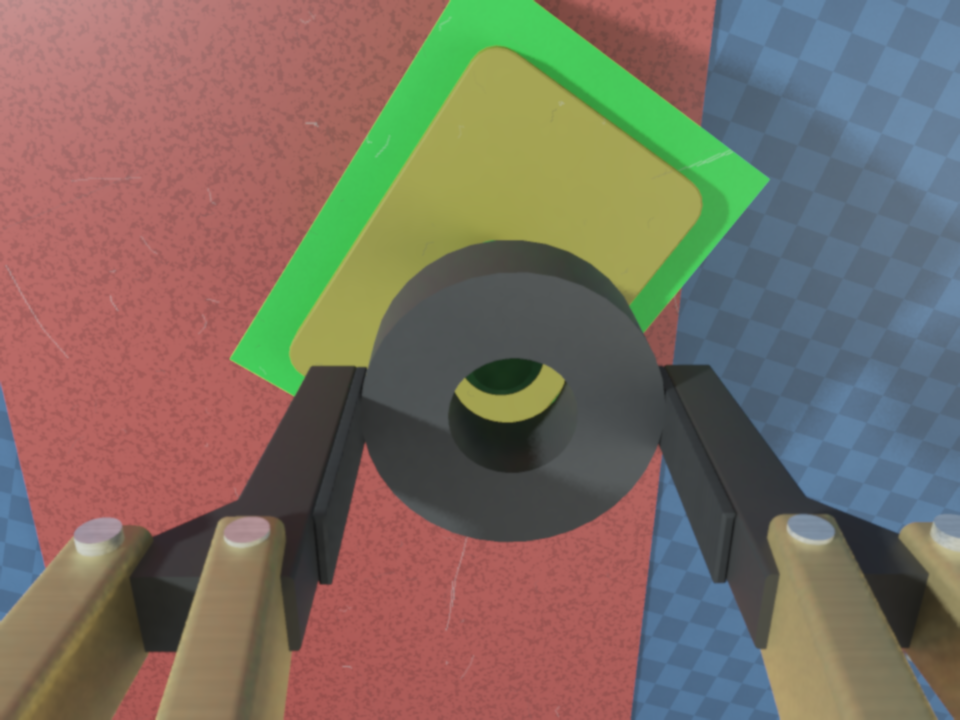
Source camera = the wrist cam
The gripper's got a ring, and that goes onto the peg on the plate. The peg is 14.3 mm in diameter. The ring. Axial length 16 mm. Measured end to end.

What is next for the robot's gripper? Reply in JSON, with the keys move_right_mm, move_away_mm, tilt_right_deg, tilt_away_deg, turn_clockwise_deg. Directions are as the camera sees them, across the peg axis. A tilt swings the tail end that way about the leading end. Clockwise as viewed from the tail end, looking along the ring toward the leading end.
{"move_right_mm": -0.9, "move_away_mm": -0.9, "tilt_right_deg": 0, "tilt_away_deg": 0, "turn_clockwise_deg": 0}
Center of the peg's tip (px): [501, 362]
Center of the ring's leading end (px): [508, 370]
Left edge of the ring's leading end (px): [373, 381]
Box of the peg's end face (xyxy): [470, 333, 533, 390]
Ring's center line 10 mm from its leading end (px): [511, 398]
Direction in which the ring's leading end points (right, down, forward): [-0.01, -0.41, 0.91]
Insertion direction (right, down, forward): [-0.01, -0.41, 0.91]
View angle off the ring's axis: 25.0°
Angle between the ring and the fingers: 0.4°
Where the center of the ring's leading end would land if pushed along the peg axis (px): [507, 366]
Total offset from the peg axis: 1.3 mm
